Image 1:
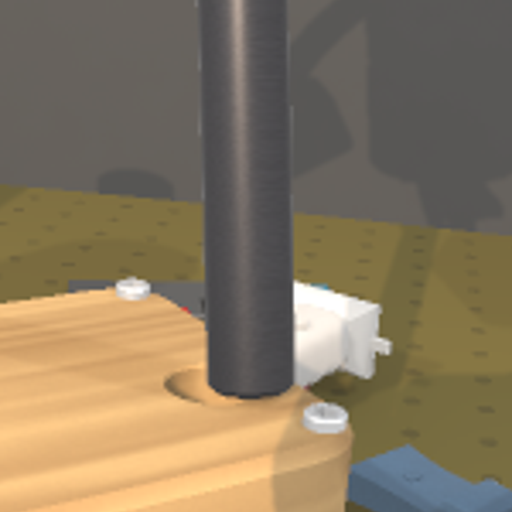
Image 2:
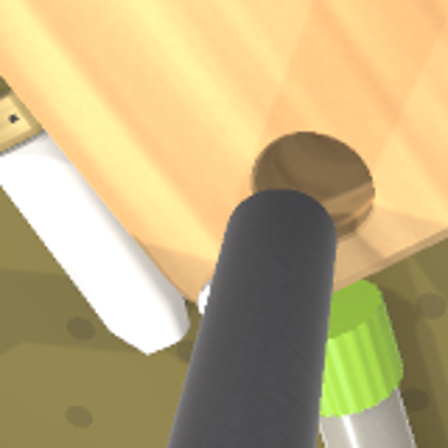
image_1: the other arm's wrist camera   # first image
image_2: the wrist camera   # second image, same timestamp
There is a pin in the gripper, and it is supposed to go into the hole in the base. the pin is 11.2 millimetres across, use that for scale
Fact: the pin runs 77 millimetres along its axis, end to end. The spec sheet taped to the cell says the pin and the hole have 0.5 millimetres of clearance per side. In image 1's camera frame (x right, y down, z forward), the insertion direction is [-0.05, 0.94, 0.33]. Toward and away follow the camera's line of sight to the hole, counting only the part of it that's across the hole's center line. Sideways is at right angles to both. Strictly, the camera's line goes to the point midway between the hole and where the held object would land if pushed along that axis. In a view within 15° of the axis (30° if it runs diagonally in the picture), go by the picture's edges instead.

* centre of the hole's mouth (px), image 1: [212, 383]
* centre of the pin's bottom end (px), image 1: [251, 389]
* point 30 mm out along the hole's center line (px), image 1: [225, 157]
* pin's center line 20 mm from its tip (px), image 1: [248, 232]
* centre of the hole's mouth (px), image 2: [313, 189]
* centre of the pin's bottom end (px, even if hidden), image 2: [282, 235]
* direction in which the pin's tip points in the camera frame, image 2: [-0.01, -0.39, 0.92]
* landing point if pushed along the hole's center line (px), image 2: [284, 229]
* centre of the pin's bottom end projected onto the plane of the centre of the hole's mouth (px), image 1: [250, 396]
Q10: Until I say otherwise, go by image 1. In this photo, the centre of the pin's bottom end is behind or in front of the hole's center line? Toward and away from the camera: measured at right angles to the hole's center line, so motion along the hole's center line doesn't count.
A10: in front
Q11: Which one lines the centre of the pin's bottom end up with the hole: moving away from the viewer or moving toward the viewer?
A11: away
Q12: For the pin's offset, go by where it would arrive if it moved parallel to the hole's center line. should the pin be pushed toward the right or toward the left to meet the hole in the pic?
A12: toward the left
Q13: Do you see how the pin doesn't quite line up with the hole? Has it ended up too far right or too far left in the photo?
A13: It's ended up too far right.
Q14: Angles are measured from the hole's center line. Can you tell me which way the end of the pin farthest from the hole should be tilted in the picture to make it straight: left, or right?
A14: Right
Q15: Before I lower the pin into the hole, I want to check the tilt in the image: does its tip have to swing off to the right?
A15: No
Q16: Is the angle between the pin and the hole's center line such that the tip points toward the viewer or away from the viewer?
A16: toward
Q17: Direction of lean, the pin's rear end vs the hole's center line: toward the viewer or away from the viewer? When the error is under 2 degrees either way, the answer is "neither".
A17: away
